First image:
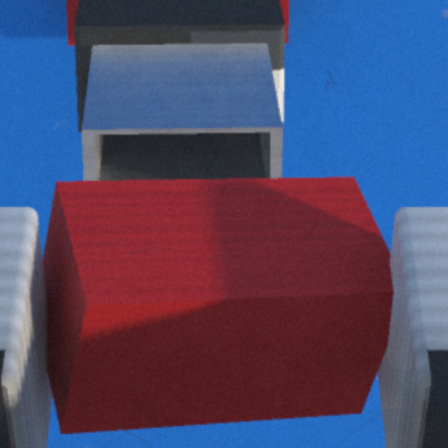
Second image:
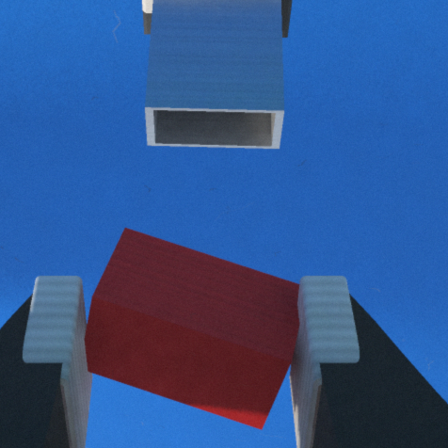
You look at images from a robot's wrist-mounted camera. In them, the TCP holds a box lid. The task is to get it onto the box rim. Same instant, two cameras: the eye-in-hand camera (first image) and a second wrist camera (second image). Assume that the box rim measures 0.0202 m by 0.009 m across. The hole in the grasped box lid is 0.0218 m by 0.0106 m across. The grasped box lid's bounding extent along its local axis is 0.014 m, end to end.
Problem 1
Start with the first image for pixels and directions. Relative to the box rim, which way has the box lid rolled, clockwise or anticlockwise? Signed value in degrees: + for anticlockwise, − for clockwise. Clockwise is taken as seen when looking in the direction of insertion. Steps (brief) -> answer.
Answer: Across its leading end, its midline runs from [44, 245] to [332, 236]
Matched to the box rim, that would run from [42, 262] to [336, 219]
So it's rolled about 9° clockwise
=> -9
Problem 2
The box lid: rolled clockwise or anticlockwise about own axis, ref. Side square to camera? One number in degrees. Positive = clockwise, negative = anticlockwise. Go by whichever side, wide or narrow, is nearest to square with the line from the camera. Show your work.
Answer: Across its leading end, its midline runs from [44, 245] to [332, 236]
Square to the camera, that would run from [49, 289] to [335, 192]
So it's rolled about 24° clockwise
=> +24
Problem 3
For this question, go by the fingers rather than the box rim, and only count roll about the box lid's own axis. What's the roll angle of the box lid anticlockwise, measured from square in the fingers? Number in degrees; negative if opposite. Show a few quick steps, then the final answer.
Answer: Across its leading end, its midline runs from [44, 245] to [332, 236]
Square in the fingers, that would run from [43, 267] to [336, 215]
So it's rolled about 12° clockwise
=> -12
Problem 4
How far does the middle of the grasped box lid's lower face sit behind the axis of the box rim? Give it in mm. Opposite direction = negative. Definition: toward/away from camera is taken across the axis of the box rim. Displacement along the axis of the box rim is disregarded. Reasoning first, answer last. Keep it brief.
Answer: The first image: leading end at [192, 240], box rim at [182, 169]
The second image: leading end at [205, 291], box rim at [213, 128]
Let g be the gap along the axis, d the offset away from the first image's camera, and s the offset to the right in the first image
s ≈ 0.7 mm
In the first image it looks 6.1 mm out along the axis: 0.42 g + 0.91 d - 0.01 s = 6.1
In the second image it looks 22.5 mm out along the axis: 0.78 g - 0.62 d + 0.01 s = 22.5
Solving: g = 25.0 mm, d = -4.8 mm
=> -4.8
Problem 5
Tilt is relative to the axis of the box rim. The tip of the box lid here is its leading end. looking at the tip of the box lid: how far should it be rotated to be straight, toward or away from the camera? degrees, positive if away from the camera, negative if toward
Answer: +18°
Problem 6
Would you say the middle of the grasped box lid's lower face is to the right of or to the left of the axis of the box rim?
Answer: Right
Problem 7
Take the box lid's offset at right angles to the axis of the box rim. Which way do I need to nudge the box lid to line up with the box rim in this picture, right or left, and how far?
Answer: Left, 0.7 mm
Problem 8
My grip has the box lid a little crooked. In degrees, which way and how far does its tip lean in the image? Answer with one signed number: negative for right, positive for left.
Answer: 12°
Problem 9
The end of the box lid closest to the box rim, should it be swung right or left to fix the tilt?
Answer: It should be swung right.
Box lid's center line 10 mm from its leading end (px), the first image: [221, 326]
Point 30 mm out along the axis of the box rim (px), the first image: [186, 320]
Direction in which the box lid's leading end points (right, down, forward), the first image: [-0.24, -0.64, 0.73]
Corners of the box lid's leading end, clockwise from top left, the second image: [125, 225], [308, 285], [279, 353], [111, 297]
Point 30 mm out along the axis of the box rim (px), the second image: [209, 308]
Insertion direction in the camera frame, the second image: [0.03, -0.85, 0.53]
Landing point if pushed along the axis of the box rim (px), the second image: [209, 148]
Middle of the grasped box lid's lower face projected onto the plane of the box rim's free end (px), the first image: [188, 125]
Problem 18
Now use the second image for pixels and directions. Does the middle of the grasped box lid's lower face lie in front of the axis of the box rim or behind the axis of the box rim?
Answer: Behind
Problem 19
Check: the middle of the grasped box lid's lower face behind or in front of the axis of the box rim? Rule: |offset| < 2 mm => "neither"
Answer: Behind
